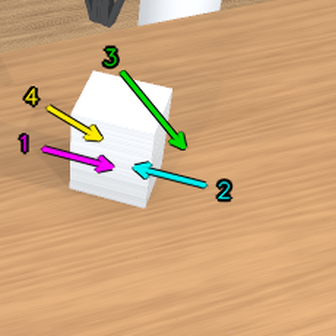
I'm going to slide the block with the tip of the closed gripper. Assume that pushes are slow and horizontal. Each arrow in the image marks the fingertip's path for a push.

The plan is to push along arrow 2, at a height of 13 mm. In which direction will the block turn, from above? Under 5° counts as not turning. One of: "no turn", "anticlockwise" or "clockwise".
no turn
